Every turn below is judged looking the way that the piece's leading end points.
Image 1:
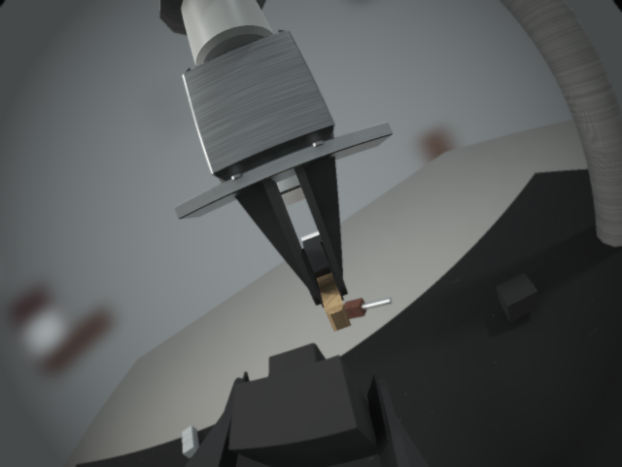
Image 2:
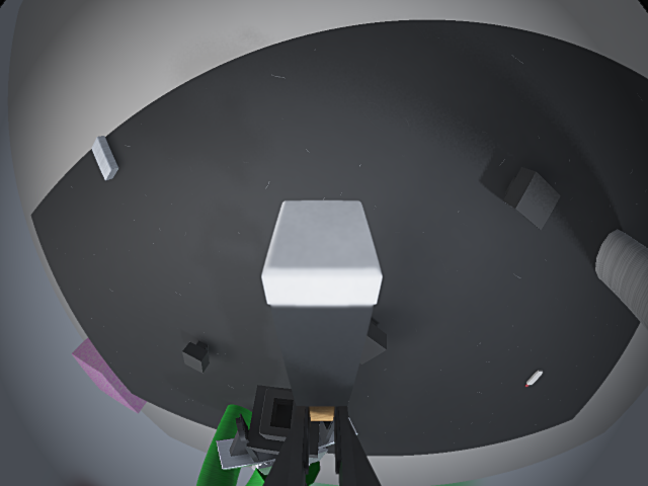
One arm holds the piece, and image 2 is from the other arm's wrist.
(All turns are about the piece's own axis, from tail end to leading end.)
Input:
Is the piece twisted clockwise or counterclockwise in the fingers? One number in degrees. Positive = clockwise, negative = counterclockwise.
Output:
-23
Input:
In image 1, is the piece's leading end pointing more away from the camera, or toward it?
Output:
Away
